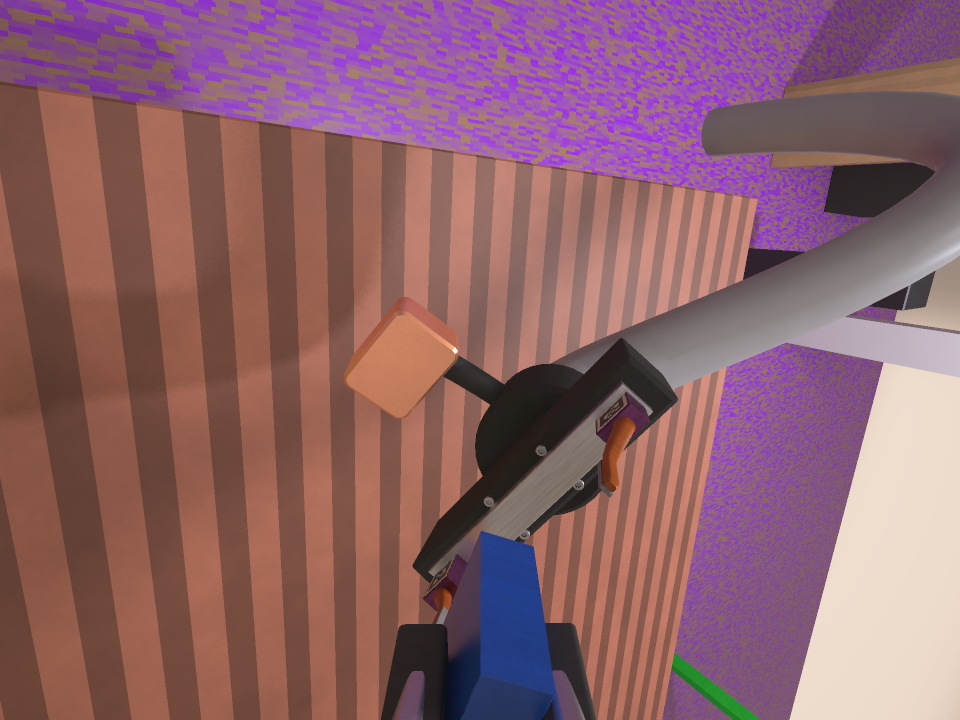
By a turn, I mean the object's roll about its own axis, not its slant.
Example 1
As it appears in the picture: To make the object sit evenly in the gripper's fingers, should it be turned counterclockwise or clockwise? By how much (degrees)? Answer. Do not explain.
Counterclockwise, 20°
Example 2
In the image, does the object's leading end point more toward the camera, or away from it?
Away
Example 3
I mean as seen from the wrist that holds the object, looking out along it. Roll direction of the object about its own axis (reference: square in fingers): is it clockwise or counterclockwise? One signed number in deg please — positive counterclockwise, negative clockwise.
-20
